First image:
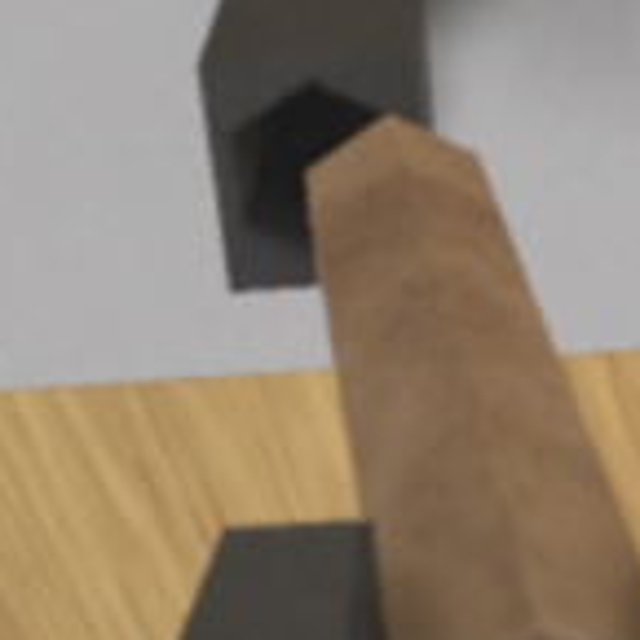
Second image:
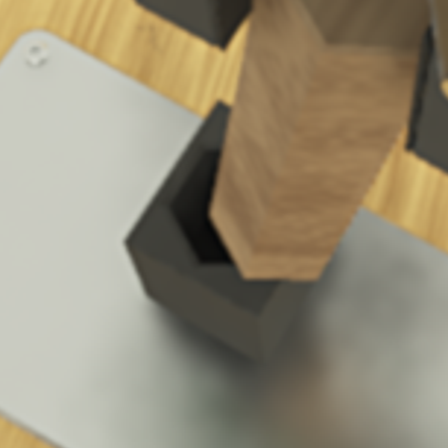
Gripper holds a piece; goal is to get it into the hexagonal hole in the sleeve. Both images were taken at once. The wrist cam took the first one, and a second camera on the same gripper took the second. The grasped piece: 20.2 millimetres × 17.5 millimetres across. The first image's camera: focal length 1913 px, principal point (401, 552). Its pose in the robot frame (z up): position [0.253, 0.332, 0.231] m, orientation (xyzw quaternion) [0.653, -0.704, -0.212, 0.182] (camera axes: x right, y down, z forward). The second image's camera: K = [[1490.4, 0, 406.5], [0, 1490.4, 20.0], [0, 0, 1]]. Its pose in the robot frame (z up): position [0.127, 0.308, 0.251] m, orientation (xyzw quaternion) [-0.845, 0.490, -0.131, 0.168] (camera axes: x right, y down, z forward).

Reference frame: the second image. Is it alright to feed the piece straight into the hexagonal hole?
Not yet. Tilt the piece's back end 6° left and 4° to the far side, pivoting on its leading end. Shift the piece 6.2 mm left and 5.5 mm to the far side. Then push it straight in.
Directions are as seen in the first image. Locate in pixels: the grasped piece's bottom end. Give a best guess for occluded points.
(395, 207)
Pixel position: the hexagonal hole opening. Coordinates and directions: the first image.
(319, 177)
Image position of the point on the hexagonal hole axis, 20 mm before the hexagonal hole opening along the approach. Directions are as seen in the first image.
(308, 251)
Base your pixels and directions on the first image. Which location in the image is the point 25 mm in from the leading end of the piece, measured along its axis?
(422, 305)
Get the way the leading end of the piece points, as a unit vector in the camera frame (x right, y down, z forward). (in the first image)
[-0.10, -0.52, 0.85]
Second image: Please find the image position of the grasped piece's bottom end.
(281, 218)
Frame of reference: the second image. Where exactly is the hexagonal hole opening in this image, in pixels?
(237, 204)
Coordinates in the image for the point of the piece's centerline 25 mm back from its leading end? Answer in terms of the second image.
(299, 171)
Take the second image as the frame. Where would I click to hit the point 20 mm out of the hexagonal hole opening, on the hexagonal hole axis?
(230, 160)
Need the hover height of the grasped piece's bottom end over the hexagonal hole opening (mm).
8.5
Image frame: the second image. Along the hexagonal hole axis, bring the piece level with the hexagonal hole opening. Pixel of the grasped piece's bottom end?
(283, 235)
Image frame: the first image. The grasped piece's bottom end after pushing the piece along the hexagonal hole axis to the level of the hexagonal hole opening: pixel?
(397, 176)
